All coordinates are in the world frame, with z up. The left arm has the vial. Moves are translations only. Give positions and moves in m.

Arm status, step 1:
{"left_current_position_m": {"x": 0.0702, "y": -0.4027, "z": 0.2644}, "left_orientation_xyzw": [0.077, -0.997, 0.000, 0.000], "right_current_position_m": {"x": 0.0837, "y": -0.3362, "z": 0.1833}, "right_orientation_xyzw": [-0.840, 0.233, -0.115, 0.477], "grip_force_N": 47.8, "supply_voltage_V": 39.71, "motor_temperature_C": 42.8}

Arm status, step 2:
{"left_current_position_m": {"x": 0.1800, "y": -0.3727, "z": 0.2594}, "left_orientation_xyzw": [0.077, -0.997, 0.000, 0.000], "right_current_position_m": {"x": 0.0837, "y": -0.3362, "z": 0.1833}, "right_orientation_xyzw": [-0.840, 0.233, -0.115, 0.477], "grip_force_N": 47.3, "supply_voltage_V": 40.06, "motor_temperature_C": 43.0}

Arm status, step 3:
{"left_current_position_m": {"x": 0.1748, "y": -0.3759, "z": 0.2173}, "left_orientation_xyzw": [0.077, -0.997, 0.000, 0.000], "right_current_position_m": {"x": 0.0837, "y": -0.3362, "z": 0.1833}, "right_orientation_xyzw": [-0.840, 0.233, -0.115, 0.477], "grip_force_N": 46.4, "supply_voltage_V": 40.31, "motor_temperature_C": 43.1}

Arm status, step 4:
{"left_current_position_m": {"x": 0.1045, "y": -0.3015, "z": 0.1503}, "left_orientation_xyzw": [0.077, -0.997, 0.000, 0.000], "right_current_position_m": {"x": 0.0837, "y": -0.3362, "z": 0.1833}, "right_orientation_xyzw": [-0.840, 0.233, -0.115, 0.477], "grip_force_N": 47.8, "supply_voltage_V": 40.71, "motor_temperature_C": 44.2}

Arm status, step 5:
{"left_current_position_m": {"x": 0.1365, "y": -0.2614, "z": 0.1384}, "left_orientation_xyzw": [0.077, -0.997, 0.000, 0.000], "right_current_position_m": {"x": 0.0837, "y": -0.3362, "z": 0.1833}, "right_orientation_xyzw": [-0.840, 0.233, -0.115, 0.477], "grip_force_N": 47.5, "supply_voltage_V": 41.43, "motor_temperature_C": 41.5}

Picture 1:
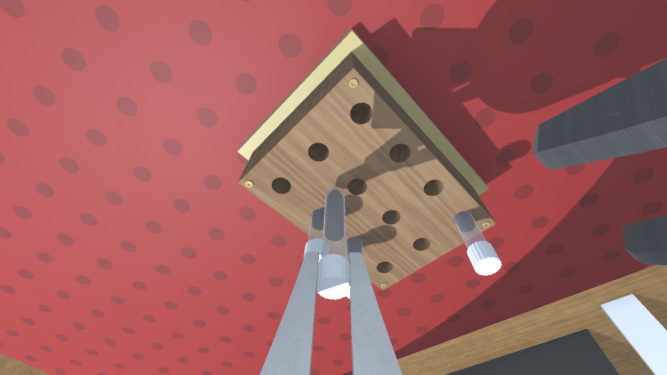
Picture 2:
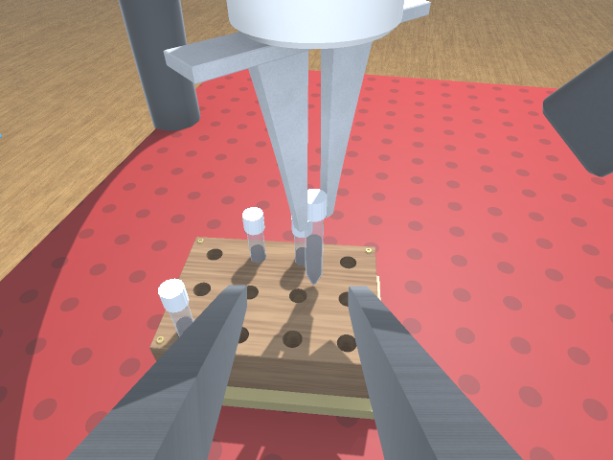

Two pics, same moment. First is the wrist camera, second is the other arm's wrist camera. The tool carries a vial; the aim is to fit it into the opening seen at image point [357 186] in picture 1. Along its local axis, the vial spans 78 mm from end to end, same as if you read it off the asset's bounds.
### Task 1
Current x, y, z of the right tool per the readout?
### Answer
{"x": 0.0837, "y": -0.3362, "z": 0.1833}

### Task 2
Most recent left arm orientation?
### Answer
[0.077, -0.997, 0.000, 0.000]

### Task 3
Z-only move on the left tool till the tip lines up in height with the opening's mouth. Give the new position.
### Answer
{"x": 0.1365, "y": -0.2614, "z": 0.1355}
